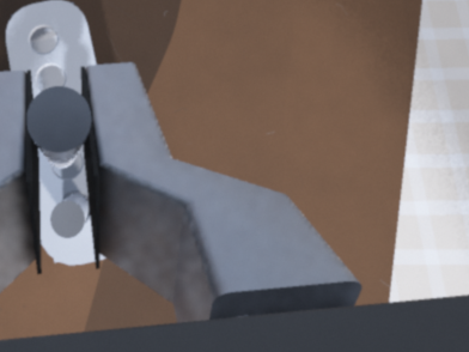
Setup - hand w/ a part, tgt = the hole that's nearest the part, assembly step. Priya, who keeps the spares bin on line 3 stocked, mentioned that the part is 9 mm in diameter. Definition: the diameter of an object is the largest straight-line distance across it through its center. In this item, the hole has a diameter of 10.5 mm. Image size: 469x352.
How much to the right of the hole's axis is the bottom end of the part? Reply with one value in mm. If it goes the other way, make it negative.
0.6

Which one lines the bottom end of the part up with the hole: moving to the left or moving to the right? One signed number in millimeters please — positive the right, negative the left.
-0.6

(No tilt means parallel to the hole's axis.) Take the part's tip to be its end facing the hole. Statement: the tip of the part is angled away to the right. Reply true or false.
false

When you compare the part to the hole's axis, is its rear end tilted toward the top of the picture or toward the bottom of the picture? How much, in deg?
up, 1 degree

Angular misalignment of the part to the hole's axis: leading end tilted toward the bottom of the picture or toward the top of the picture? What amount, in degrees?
down, 1 degree

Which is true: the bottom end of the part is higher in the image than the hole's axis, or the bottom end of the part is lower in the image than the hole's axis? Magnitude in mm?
higher, 2.3 mm

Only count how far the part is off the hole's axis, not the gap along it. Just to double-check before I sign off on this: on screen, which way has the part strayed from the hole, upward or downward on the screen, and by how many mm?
Upward, 2.3 mm

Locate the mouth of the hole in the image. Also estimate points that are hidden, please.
(66, 162)

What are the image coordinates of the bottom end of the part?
(61, 151)

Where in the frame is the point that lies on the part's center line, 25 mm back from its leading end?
(60, 146)

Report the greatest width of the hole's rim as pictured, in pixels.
31 px

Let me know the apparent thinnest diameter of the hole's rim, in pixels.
30 px

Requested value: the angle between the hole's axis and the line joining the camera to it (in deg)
4 degrees

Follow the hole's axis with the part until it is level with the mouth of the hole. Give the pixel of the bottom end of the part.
(68, 155)

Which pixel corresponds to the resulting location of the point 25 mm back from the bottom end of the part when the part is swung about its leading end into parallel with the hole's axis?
(54, 148)
